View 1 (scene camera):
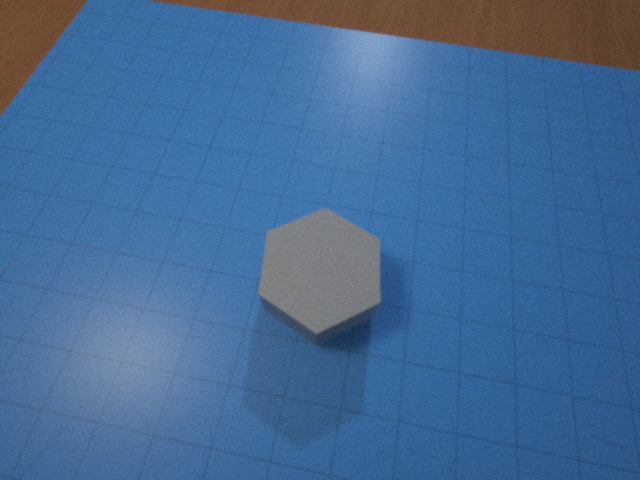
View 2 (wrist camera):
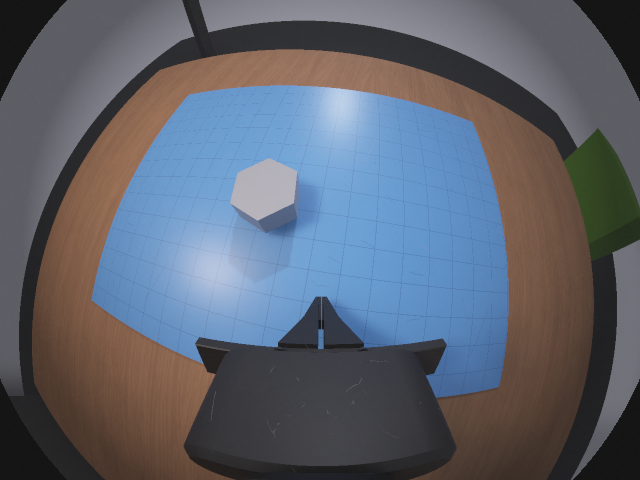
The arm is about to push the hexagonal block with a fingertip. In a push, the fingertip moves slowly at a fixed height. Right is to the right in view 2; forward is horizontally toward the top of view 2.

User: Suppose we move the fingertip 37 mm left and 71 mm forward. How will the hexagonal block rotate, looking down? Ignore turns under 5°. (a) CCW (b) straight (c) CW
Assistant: b

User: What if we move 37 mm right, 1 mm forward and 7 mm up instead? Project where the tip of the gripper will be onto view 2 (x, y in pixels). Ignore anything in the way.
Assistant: (378, 297)
